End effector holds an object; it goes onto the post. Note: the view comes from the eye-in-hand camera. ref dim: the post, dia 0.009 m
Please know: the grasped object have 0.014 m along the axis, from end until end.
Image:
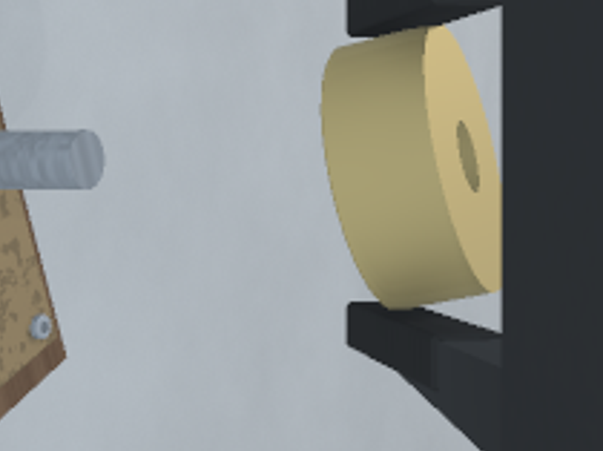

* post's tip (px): (87, 159)
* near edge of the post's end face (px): (70, 159)
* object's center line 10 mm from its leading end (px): (440, 162)
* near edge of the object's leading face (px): (327, 175)
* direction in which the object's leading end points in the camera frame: [-0.93, 0.21, 0.30]
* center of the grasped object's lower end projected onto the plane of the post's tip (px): (83, 177)
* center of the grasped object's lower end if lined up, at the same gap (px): (374, 158)
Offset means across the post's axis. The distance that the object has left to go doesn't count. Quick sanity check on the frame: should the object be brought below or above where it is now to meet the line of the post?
Above
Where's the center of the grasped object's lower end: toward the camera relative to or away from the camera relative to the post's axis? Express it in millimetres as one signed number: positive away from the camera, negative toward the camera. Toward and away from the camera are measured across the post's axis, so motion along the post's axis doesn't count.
-1.2
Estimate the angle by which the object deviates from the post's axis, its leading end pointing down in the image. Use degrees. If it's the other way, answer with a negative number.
12.0
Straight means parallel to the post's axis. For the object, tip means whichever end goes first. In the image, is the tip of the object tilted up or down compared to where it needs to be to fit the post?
down
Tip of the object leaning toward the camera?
Yes
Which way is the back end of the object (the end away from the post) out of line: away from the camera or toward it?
Away from the camera
